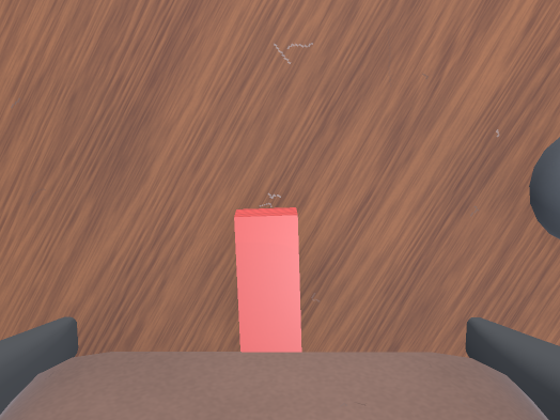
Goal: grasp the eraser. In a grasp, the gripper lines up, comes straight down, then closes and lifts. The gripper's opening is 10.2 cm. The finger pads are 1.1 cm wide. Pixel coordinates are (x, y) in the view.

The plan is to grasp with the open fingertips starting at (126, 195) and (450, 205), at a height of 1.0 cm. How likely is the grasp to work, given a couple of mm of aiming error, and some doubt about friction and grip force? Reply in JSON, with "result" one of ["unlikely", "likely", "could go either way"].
{"result": "unlikely"}
